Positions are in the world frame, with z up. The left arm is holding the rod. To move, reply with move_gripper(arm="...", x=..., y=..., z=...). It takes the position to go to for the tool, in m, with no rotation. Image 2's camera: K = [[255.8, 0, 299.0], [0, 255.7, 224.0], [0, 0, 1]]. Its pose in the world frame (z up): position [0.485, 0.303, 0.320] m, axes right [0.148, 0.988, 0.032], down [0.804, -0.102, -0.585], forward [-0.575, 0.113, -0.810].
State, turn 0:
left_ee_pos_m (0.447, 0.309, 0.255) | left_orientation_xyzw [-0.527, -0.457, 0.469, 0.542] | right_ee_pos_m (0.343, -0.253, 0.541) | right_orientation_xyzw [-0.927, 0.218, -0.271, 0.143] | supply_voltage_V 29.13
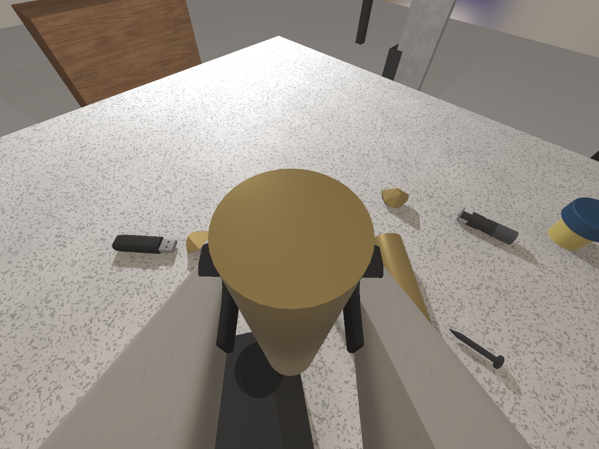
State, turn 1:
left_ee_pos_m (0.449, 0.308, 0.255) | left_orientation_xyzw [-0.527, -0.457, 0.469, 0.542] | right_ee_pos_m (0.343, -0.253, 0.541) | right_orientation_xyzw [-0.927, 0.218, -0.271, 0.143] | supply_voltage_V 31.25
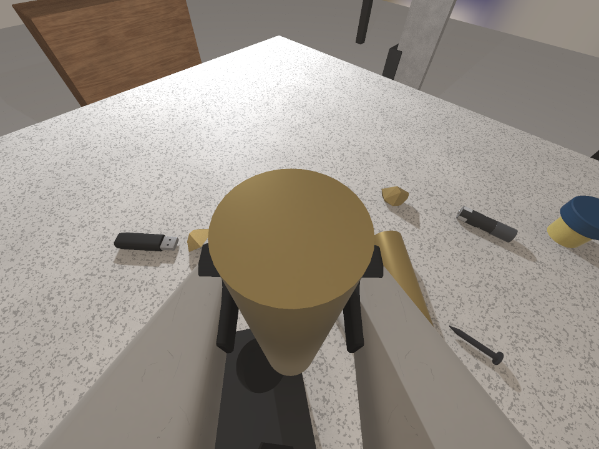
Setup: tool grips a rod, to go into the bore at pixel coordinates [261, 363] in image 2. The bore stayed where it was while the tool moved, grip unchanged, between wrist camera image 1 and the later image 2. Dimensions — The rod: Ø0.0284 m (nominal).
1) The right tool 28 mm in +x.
move_gripper(arm="right", x=0.371, y=-0.253, z=0.541)

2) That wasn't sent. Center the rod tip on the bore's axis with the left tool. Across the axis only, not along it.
move_gripper(arm="left", x=0.453, y=0.290, z=0.255)
